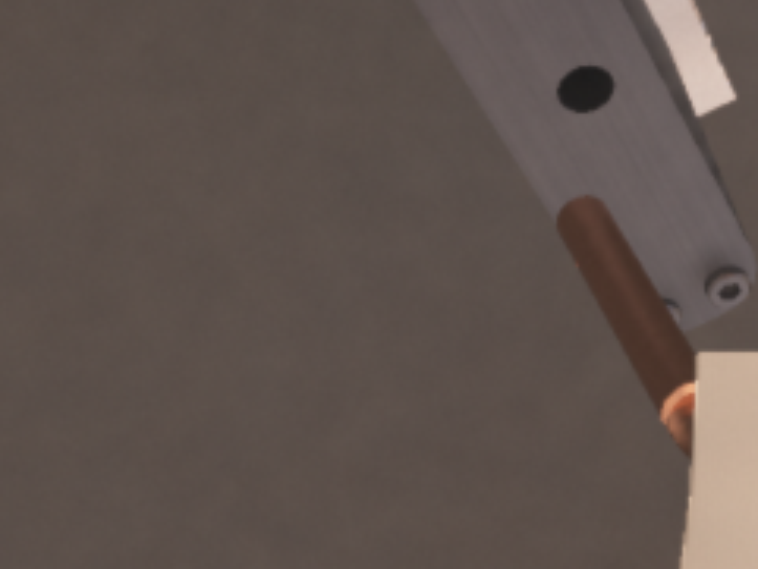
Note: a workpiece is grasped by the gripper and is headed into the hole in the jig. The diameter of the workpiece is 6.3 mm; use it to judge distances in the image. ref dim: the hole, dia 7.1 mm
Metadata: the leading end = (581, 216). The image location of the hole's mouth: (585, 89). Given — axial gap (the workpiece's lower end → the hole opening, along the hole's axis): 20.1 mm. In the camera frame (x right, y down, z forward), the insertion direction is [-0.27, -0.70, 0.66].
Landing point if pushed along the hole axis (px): (546, 110)
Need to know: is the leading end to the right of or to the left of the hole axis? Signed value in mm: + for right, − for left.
-5.3
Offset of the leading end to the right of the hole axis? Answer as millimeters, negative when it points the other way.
-5.3
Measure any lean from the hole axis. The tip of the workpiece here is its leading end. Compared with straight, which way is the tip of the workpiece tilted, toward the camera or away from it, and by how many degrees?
Away from the camera, 7°
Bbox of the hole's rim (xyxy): [557, 65, 614, 112]
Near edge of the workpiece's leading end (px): (574, 199)
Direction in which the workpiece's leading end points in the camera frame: [-0.37, -0.58, 0.73]
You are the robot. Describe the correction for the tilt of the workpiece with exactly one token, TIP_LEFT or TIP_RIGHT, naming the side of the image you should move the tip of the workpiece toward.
TIP_RIGHT
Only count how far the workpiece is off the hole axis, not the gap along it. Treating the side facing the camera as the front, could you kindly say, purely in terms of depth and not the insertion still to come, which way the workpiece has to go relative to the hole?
Toward the front
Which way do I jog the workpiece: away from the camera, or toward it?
toward
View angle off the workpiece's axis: 36°
